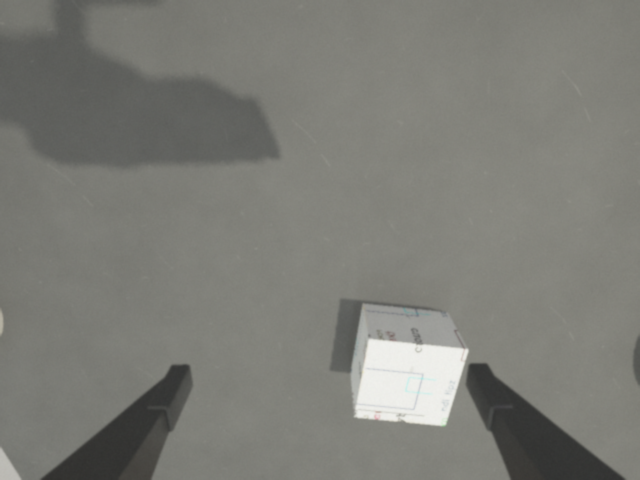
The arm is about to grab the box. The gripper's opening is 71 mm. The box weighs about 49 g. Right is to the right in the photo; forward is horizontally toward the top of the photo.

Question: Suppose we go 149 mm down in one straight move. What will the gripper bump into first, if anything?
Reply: Nothing
